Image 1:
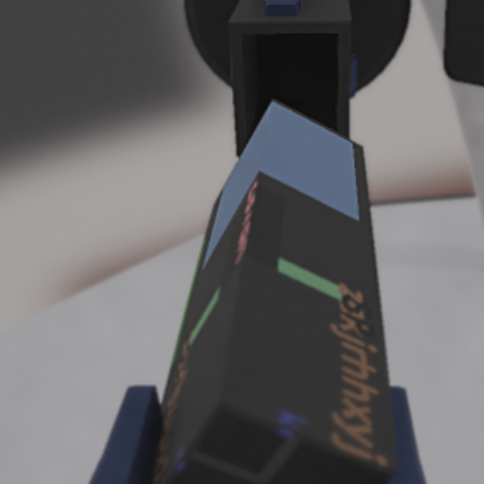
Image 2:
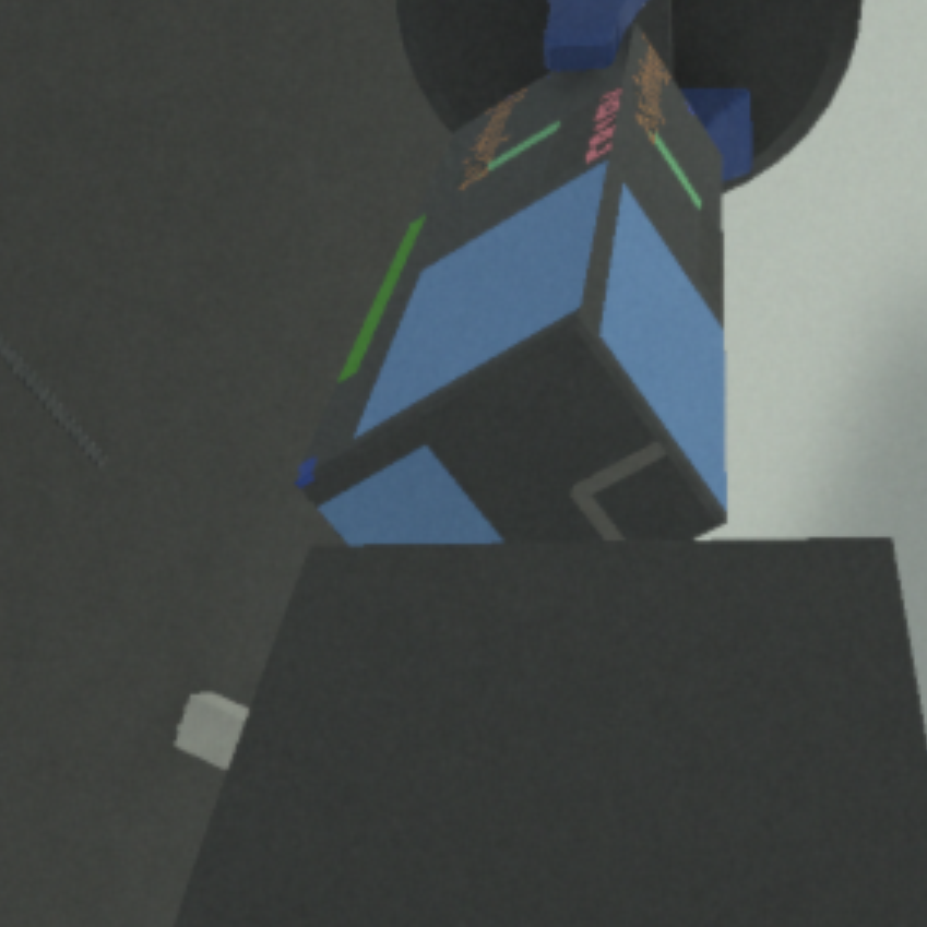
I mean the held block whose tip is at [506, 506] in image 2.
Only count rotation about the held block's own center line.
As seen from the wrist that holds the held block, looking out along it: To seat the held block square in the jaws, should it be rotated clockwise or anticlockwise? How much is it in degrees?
30.0° anticlockwise

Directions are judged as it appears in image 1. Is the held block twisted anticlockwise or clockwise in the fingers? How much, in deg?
30.0° clockwise
